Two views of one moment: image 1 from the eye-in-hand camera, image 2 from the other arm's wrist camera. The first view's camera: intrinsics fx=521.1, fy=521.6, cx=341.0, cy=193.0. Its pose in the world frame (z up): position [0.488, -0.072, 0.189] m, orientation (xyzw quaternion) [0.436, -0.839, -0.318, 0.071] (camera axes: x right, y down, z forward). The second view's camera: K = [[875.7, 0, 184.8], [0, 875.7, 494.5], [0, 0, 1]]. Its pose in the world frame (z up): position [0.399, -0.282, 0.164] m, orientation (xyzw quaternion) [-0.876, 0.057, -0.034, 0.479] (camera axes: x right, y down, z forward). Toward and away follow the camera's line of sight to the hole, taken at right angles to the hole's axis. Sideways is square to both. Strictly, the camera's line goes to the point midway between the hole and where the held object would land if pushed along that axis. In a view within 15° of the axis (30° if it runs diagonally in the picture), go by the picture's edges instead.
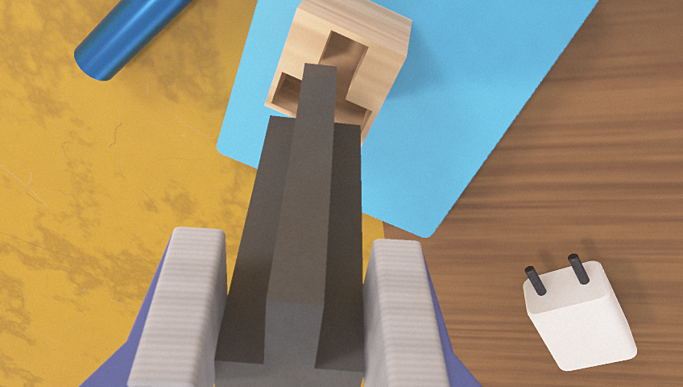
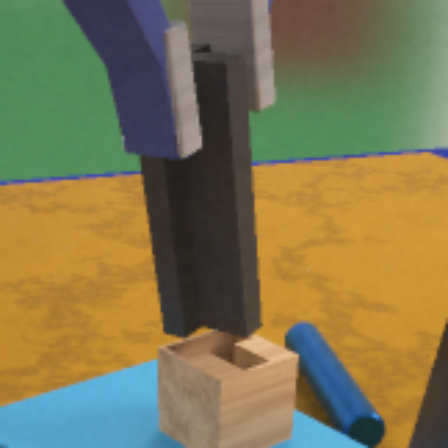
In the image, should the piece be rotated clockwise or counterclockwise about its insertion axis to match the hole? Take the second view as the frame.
clockwise

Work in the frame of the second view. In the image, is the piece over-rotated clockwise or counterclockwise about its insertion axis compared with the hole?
counterclockwise

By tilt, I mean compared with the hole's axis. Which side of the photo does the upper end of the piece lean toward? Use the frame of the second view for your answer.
The left.

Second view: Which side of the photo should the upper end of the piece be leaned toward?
The right.

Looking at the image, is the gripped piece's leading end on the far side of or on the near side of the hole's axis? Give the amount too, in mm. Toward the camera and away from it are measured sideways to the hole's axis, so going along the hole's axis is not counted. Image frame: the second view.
4.9 mm to the far side

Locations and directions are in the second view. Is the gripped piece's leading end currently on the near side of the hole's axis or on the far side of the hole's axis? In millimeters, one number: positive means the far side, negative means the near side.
4.9

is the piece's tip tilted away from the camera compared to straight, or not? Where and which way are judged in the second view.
yes

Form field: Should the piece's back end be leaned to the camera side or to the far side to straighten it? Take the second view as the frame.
The back end should be leaned 6° to the far side.
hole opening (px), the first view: [331, 82]
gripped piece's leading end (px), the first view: [316, 107]
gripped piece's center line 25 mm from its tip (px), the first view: [311, 156]
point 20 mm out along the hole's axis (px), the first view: [318, 113]
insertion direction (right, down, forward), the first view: [0.16, -0.60, 0.79]
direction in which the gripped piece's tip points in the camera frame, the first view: [0.02, -0.64, 0.76]
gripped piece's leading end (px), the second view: [220, 323]
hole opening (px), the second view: [227, 350]
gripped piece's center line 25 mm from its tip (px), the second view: [214, 254]
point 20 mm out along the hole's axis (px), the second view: [229, 294]
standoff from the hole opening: 7.7 mm
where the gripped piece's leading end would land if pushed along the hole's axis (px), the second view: [220, 344]
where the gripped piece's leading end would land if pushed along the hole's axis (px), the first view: [321, 95]
